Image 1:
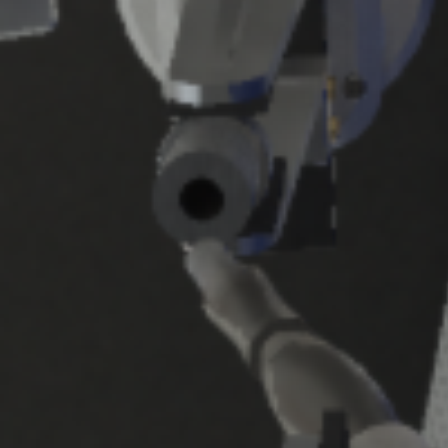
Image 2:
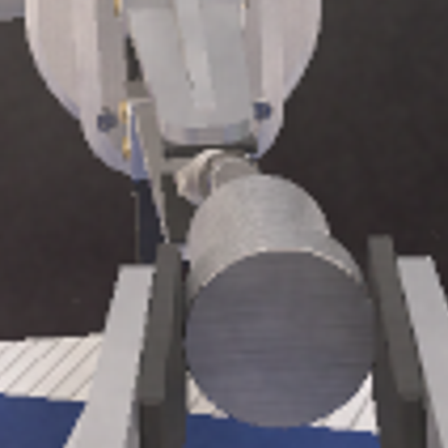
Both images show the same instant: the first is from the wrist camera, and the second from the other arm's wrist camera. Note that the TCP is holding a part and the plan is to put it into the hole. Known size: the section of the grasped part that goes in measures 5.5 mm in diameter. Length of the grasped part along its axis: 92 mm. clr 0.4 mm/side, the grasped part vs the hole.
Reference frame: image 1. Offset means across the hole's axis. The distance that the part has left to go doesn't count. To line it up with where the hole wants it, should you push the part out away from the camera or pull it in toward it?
Push out
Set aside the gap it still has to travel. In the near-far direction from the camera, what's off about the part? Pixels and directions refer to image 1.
It's too near the camera.
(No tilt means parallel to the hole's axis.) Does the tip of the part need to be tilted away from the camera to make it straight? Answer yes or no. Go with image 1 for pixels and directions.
no
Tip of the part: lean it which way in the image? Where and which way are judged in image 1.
Right
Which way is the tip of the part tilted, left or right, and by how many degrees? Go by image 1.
Left, 17 degrees
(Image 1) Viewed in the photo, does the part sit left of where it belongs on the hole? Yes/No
No
